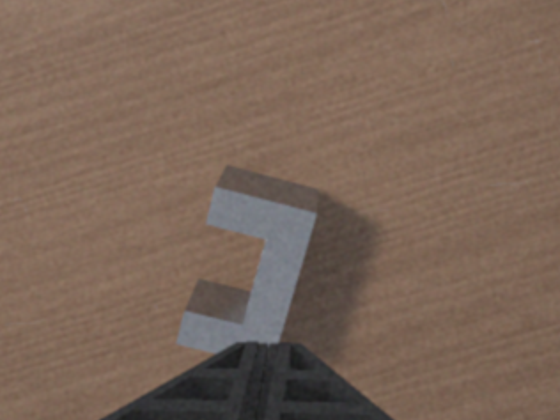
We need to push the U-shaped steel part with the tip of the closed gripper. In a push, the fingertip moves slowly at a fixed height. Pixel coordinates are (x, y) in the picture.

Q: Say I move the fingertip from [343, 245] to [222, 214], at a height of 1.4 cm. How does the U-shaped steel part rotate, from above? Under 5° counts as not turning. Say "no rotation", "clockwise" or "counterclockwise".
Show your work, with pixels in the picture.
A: In the picture, it goes mostly left.
The center of mass is at [258, 267].
The push's line passes above the center of mass.
Pushing left, above the center of mass, turns it counterclockwise.
Answer: counterclockwise
